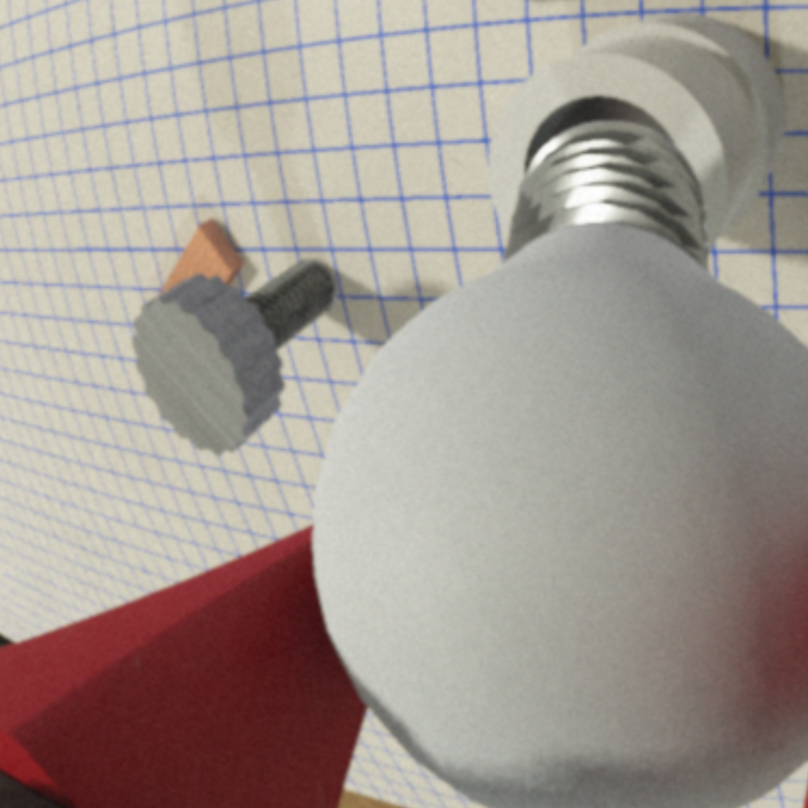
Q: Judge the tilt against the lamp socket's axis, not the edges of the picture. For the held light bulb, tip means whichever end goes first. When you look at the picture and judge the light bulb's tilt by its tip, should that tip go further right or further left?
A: The tip should go further right.

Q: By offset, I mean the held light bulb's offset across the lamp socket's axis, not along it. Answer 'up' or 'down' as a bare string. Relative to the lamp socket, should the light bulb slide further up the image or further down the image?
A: down

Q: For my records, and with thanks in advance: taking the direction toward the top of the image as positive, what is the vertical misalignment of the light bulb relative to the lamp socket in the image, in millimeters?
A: +1.0 mm

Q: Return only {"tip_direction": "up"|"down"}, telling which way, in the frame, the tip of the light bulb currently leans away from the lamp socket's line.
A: {"tip_direction": "up"}

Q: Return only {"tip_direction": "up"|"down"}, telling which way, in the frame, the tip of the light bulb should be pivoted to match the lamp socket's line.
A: {"tip_direction": "down"}

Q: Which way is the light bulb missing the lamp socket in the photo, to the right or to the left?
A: It's missing it to the right.

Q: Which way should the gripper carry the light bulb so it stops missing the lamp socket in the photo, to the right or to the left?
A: It should carry it to the left.

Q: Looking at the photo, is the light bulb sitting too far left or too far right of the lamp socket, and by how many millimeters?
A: Too far right, 6.1 mm
